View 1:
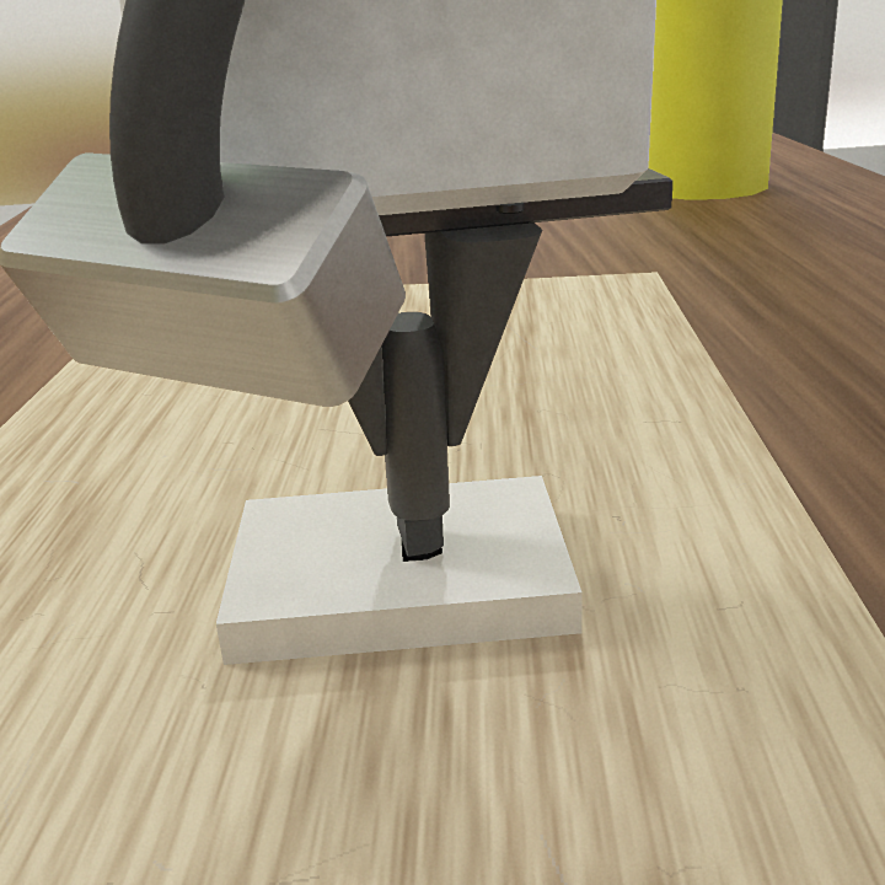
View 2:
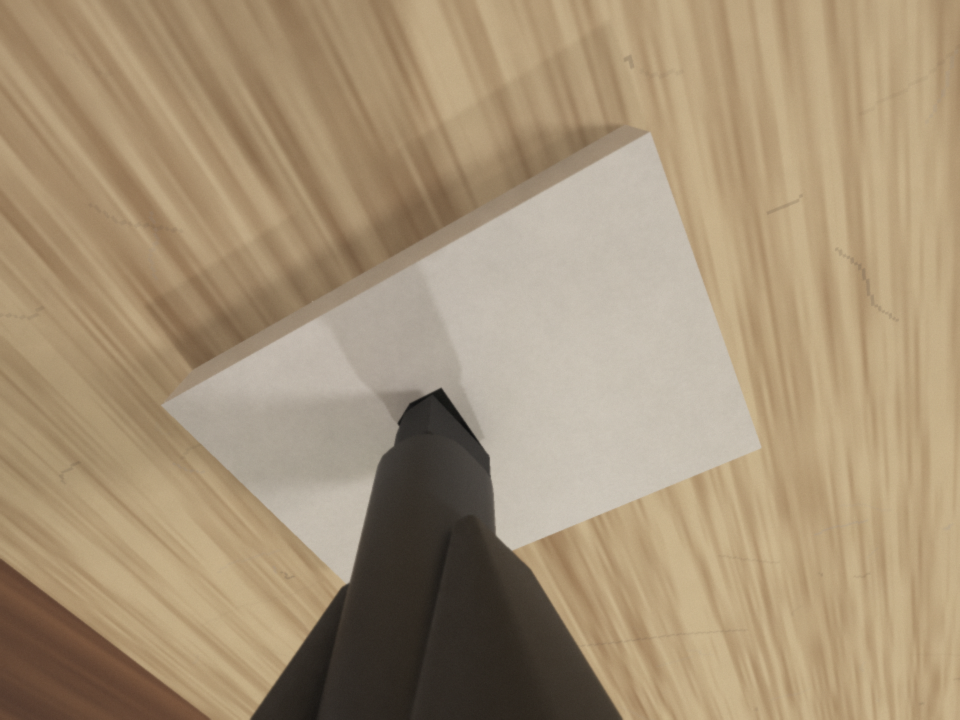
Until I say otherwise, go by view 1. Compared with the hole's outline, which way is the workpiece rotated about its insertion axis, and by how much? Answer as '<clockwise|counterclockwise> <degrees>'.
counterclockwise 8
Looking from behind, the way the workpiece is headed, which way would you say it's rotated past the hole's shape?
Counterclockwise.
